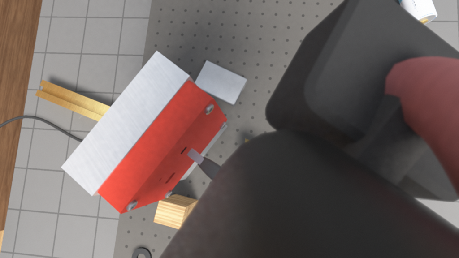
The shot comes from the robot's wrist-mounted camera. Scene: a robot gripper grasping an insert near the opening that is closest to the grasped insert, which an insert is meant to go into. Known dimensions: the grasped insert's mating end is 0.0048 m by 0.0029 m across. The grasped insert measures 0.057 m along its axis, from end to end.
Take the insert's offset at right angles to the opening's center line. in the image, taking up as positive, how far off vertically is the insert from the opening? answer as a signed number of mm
+2 mm

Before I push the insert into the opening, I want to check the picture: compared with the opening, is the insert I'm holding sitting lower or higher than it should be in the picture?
higher

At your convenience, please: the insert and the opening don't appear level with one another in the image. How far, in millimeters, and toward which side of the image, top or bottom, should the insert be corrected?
Toward the bottom, 2 mm
